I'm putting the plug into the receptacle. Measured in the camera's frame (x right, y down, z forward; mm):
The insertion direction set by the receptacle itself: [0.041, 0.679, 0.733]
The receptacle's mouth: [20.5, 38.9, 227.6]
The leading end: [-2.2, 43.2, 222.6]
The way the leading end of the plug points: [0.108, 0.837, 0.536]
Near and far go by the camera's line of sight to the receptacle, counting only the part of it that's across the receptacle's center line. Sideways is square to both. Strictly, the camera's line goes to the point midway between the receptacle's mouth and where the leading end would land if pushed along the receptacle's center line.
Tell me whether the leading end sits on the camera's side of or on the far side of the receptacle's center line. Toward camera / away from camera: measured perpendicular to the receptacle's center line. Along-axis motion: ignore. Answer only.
camera's side

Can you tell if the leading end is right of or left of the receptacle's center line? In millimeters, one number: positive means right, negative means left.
-22.5

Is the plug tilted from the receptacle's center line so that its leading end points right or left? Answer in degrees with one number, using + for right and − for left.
4

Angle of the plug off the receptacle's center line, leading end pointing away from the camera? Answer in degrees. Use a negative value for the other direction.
-14
